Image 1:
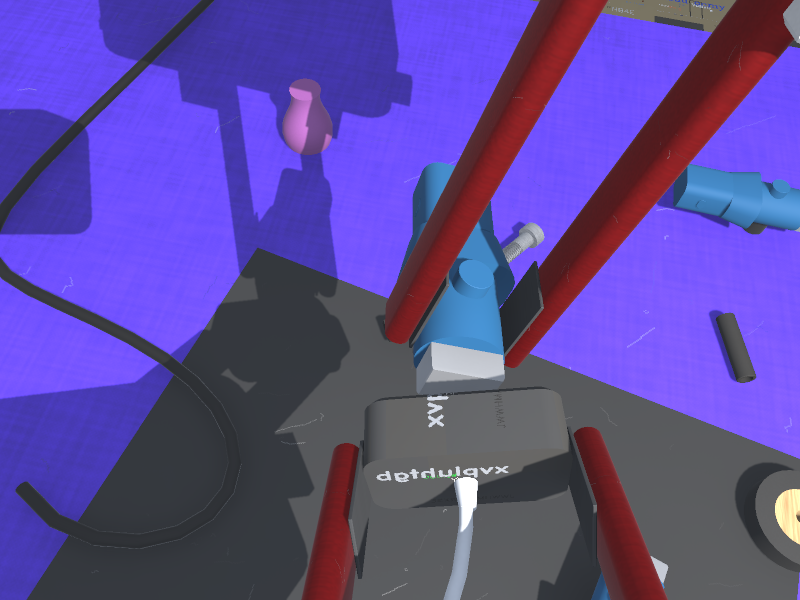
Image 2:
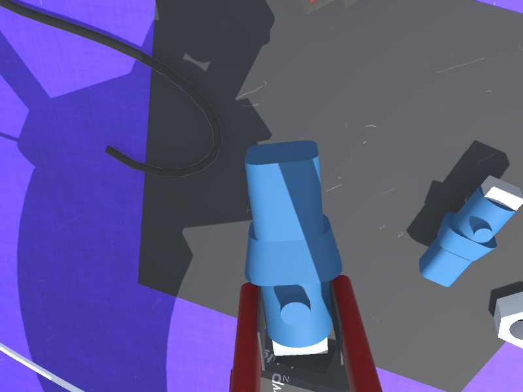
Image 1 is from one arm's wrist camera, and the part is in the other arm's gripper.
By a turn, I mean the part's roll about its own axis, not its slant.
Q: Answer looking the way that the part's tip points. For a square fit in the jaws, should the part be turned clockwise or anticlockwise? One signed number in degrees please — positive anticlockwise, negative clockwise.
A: 2.2
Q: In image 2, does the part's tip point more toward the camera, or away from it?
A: Away
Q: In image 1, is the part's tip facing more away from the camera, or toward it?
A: Toward
